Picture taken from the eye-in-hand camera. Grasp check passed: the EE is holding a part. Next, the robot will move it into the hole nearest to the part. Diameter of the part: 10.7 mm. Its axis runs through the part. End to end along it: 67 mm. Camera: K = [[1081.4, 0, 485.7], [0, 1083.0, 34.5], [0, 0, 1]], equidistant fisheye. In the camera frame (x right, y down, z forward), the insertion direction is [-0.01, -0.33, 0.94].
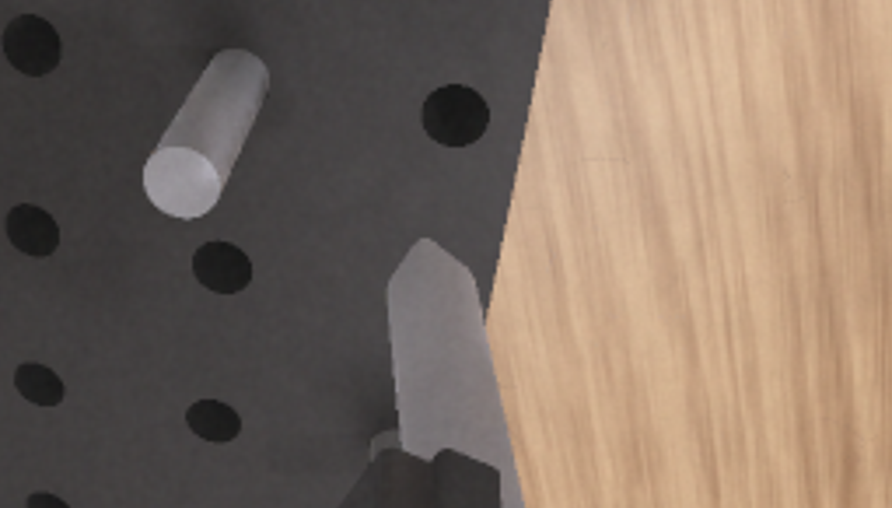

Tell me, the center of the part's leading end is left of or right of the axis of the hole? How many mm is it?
Left, 3.1 mm
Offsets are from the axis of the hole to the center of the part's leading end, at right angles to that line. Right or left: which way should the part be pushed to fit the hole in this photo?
It should be pushed to the right.
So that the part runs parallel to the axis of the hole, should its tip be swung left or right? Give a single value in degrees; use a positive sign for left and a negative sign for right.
-8
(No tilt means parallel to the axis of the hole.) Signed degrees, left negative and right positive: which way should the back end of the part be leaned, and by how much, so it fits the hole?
-8°
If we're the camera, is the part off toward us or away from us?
toward us
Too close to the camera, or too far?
Too close.
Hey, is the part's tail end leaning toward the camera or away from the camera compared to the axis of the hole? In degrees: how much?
Away, 4°
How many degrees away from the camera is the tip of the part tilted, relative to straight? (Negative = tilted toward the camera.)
-4°
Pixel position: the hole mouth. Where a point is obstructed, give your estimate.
(455, 116)
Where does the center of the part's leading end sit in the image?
(424, 246)
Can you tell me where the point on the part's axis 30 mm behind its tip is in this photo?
(450, 410)
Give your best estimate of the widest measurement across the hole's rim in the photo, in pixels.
69 px
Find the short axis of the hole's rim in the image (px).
63 px
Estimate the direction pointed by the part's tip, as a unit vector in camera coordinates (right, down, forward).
[-0.14, -0.40, 0.91]
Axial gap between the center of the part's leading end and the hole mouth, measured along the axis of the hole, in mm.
44.0 mm
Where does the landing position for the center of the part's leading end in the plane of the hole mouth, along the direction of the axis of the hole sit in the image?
(436, 109)
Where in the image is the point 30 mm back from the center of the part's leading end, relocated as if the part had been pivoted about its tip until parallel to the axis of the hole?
(412, 394)
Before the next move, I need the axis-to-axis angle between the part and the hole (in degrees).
9°
